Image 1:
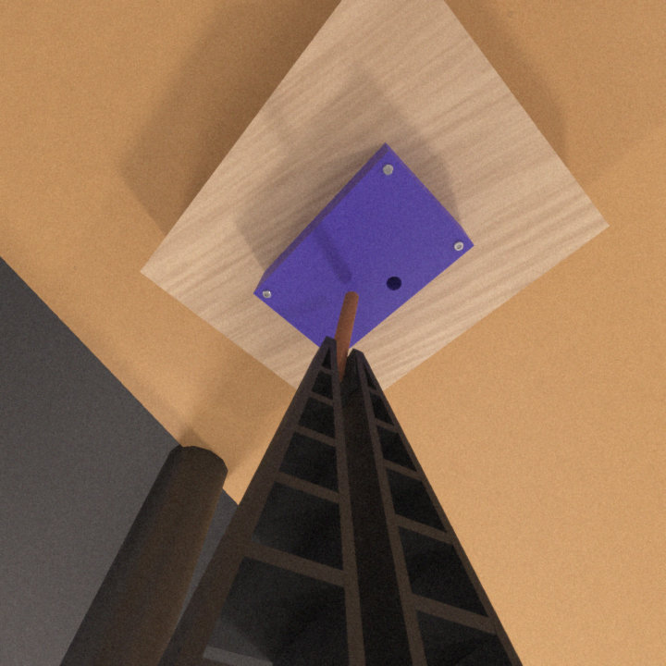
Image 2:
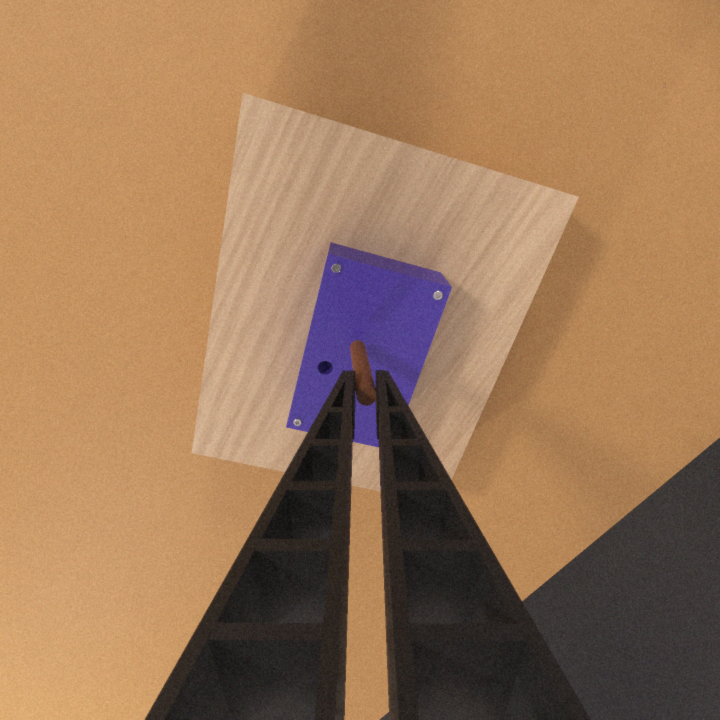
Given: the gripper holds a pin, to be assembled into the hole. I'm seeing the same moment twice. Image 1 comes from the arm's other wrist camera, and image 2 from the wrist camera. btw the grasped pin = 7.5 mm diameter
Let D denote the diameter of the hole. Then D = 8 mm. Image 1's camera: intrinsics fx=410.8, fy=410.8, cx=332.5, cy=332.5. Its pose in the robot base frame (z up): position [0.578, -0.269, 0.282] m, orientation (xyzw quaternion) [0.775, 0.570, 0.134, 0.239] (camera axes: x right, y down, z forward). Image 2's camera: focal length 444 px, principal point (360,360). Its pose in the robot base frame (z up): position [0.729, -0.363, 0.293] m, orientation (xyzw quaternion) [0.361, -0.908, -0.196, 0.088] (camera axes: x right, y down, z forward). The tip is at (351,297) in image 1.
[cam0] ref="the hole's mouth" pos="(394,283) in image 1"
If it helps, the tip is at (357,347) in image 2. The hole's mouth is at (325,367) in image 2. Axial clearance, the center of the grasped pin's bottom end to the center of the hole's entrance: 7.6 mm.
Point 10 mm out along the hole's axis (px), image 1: (395,291)
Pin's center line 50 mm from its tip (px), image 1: (338,358)
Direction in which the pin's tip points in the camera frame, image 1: [0.15, -0.58, 0.80]
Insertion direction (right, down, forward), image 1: [0.06, -0.52, 0.85]
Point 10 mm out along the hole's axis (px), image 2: (324,376)
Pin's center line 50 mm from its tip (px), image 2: (364,384)
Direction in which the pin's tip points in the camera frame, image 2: [-0.06, -0.32, 0.95]
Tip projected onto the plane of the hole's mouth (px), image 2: (357,341)
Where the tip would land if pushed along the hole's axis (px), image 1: (352,291)
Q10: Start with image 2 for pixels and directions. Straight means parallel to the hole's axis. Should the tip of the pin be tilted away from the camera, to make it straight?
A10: No
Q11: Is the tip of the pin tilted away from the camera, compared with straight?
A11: Yes
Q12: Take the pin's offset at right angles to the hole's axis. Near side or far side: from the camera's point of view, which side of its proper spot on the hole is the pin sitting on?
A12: Near side
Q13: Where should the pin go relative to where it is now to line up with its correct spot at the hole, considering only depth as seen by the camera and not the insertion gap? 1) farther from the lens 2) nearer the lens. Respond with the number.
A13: 1
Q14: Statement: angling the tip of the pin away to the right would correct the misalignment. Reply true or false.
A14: true
